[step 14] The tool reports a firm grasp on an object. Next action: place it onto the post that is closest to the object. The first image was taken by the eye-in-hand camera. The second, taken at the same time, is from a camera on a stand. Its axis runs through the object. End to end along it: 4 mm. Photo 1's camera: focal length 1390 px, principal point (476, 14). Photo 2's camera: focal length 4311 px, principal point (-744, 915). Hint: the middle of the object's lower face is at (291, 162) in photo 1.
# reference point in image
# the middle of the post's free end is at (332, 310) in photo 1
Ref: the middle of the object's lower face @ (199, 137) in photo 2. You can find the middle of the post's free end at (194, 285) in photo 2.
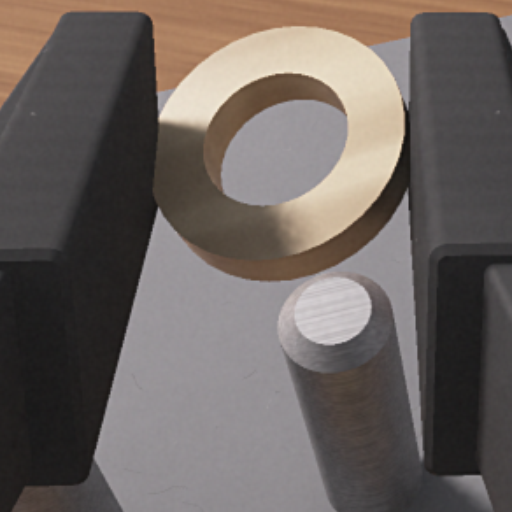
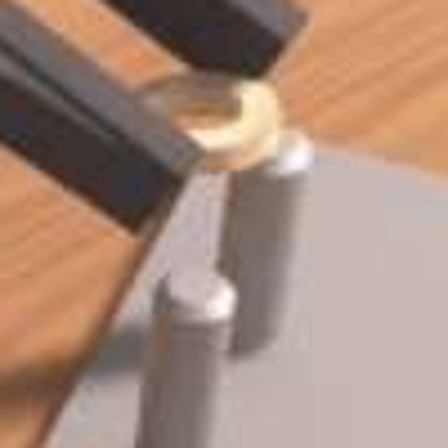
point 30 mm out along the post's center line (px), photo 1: (285, 114)
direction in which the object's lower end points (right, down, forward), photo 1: [0.18, 0.55, 0.82]
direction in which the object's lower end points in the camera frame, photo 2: [0.11, 0.77, 0.63]
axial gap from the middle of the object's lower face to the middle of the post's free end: 26.5 mm
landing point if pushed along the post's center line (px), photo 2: (180, 279)
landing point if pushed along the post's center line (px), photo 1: (332, 330)
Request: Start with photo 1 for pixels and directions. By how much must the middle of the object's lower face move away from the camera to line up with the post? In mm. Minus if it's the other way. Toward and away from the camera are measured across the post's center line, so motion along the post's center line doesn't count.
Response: 2.2
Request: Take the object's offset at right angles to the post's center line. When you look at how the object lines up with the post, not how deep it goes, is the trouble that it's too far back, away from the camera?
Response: No
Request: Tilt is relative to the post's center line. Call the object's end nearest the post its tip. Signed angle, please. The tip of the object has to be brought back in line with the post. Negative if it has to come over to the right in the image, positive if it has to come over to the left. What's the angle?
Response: 10°
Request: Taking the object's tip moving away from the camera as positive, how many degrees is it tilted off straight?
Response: 7°
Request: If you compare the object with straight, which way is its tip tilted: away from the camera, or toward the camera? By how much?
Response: Away from the camera, 7 degrees
